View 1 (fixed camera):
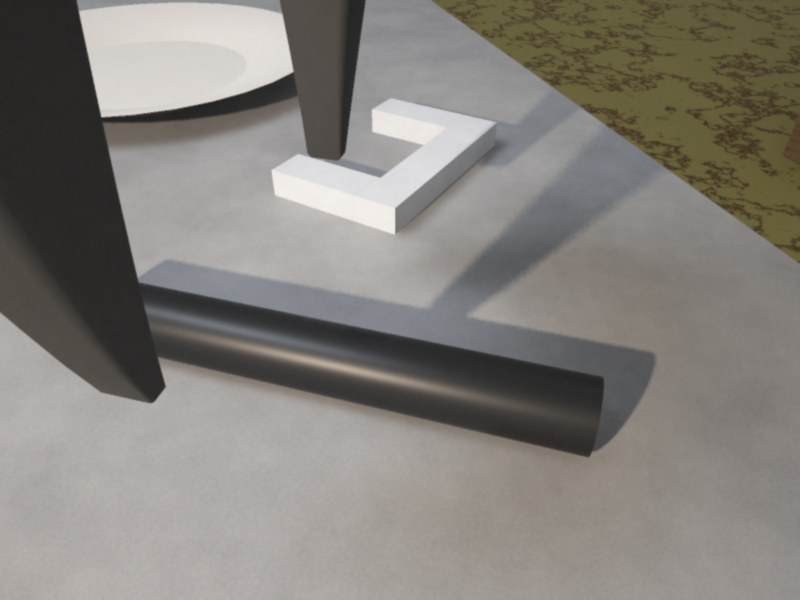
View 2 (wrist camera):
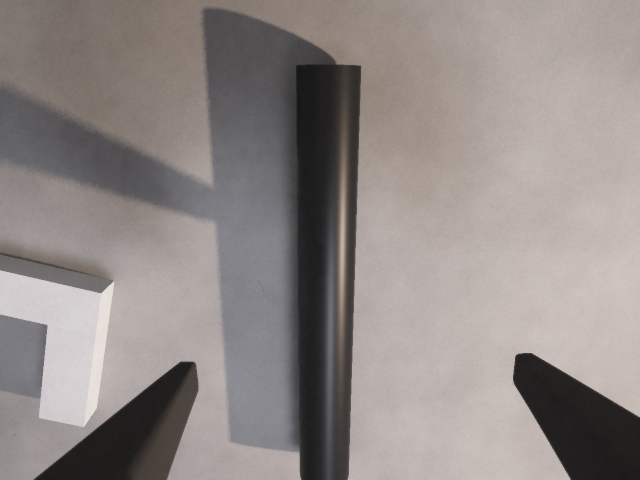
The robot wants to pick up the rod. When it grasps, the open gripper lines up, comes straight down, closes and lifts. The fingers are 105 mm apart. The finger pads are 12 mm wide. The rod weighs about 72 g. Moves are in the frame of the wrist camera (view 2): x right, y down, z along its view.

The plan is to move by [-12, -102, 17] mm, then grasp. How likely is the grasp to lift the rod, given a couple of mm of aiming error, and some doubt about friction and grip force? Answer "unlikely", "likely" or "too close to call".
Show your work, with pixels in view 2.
Open fingertips: [176, 84] and [462, 77]
Their height above the table: 11 mm
Way in: clear.
The fingers overlap it by 13 mm from their tips.
Width at the pads: 23 mm
Once gripped, the pads press on it head-on.
Weight: about 72 g
Center of mass: [326, 297], 88 mm horizontally from the middle of where it's gripped
The pads can hold that.
Answer: likely

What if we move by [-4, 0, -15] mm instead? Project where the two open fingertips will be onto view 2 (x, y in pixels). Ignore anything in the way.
[169, 389] and [520, 381]

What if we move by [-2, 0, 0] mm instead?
[191, 375] and [508, 367]

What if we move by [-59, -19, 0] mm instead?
[19, 318] and [335, 310]
